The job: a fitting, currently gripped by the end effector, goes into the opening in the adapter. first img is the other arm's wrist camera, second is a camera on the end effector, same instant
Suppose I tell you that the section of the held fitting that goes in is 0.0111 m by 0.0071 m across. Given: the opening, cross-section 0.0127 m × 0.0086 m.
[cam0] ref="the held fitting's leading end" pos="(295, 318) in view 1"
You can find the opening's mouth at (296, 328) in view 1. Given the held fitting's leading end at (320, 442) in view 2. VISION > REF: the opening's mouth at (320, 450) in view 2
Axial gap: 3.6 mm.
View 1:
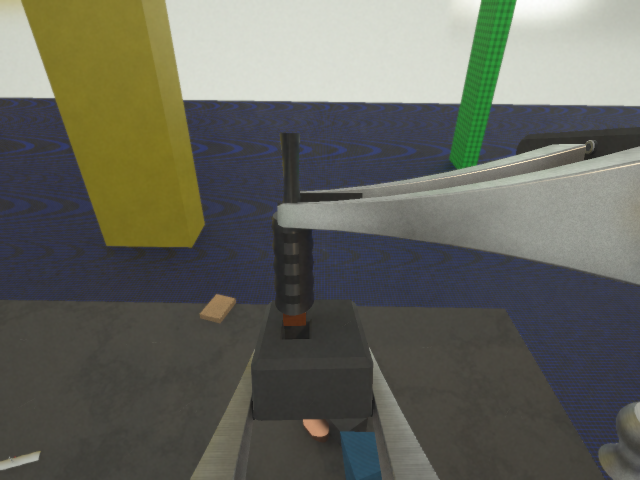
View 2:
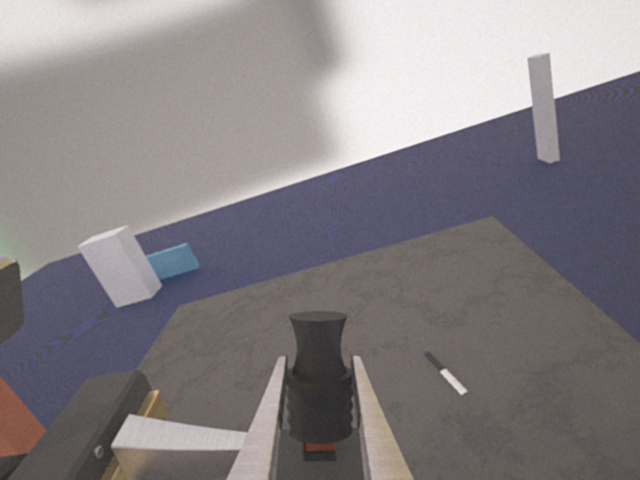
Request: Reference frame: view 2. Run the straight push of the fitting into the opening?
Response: Yes. It's lined up and straight, so push it straight in.
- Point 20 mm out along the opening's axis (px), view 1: (295, 270)
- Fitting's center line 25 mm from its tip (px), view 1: (293, 244)
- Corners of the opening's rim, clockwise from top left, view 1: (284, 320), (309, 319), (309, 337), (281, 338)
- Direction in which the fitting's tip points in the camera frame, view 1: [0.01, 0.97, 0.25]
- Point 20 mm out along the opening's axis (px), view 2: (319, 411)
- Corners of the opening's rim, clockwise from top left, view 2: (304, 440), (335, 440), (336, 460), (303, 460)
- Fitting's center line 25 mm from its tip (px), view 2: (319, 393)
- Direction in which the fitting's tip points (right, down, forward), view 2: [0.01, 0.93, 0.37]
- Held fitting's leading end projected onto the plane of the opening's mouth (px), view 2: (320, 449)
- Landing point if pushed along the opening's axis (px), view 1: (295, 328)
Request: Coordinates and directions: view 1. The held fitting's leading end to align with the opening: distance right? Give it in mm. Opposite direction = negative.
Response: 0
